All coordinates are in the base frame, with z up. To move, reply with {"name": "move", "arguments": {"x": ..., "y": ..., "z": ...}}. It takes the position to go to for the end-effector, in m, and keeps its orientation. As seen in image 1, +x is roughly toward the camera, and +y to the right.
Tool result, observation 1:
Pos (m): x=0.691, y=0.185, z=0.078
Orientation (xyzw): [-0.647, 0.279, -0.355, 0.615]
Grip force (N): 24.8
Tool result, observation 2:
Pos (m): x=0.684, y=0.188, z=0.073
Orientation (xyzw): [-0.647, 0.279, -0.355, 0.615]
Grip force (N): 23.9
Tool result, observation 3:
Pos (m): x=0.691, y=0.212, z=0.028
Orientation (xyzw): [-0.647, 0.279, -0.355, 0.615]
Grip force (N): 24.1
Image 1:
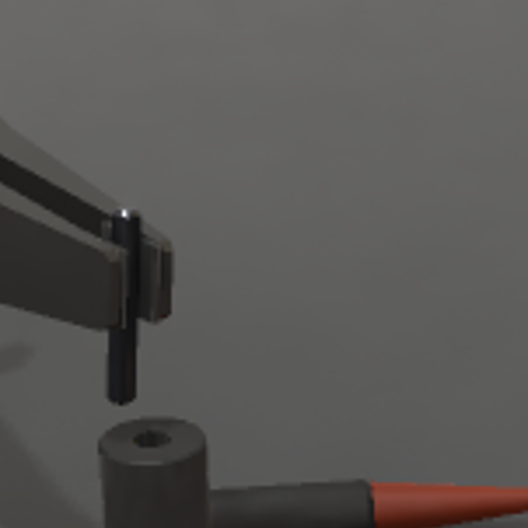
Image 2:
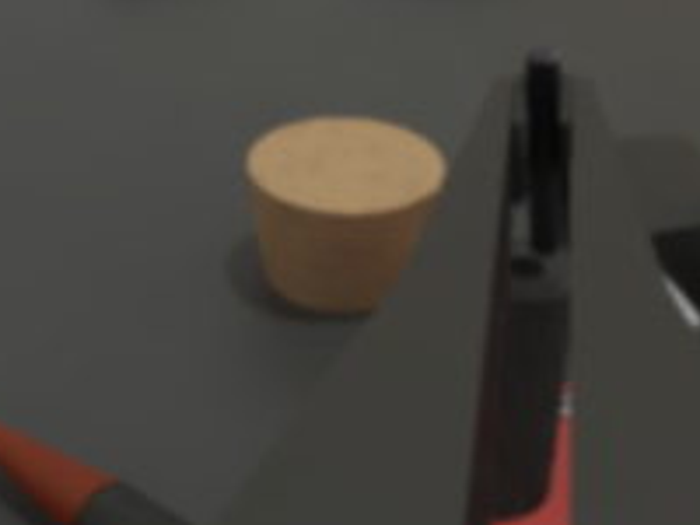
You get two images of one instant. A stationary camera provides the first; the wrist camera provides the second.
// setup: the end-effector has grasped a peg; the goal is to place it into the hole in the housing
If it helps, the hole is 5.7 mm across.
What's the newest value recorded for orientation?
[-0.647, 0.279, -0.355, 0.615]
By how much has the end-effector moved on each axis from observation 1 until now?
x=0.000, y=0.027, z=-0.050
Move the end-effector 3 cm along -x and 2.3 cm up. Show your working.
Now at x=0.691, y=0.212, z=0.028
Move by x=-0.030, y=0.000, z=0.023
x: 0.691 - 0.030 = 0.661
y: 0.212 + 0.000 = 0.212
z: 0.028 + 0.023 = 0.051
Final answer: {"name": "move", "arguments": {"x": 0.661, "y": 0.212, "z": 0.051}}
